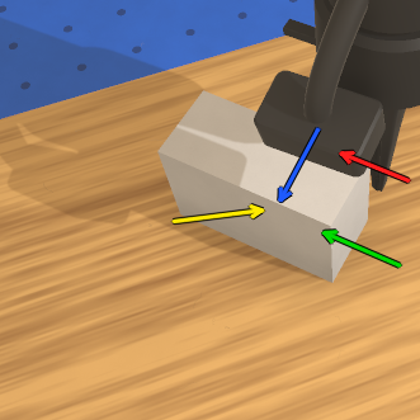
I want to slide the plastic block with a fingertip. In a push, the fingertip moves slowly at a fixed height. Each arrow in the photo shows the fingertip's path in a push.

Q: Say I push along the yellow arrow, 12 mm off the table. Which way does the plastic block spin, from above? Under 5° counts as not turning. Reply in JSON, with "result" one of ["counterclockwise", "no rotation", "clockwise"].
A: {"result": "clockwise"}
